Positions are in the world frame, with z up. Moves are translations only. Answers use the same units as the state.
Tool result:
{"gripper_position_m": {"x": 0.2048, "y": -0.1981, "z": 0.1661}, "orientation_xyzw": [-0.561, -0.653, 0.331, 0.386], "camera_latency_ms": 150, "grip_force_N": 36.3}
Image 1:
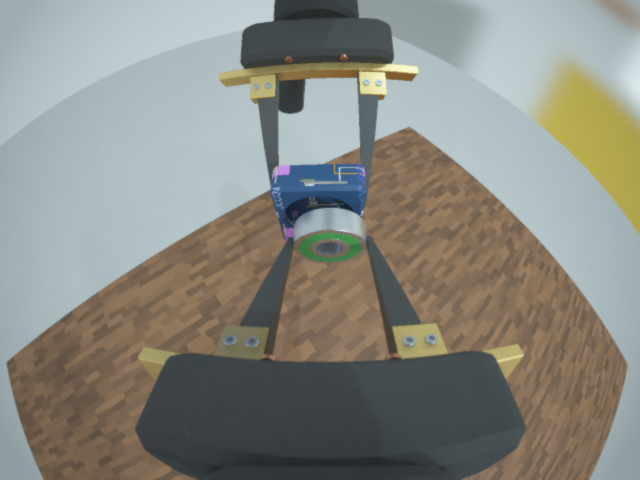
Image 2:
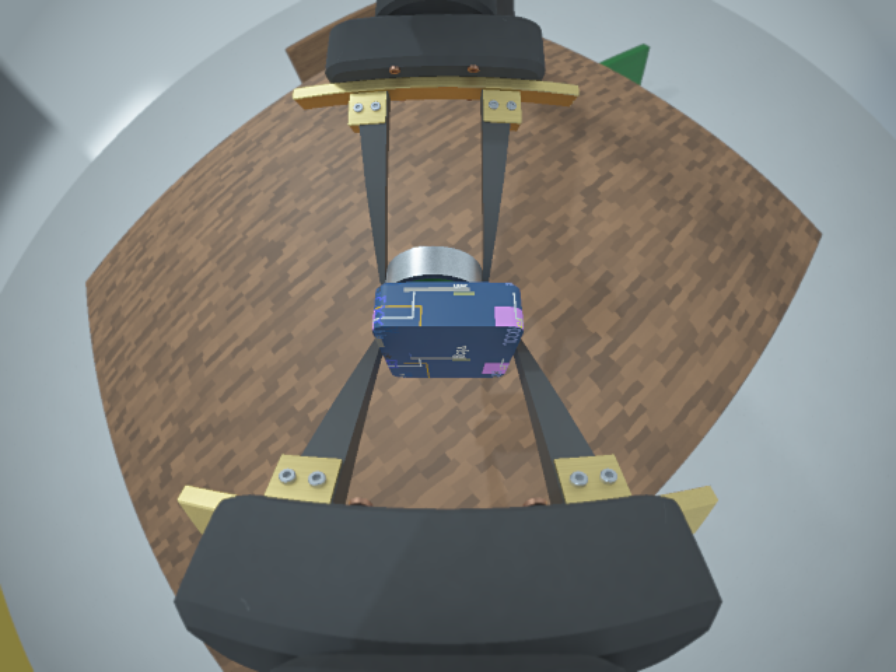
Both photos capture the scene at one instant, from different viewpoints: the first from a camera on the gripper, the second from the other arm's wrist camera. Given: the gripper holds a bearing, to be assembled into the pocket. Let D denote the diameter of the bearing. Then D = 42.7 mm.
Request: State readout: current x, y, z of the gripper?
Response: {"x": 0.2048, "y": -0.1981, "z": 0.1661}
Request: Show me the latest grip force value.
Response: 36.3 N
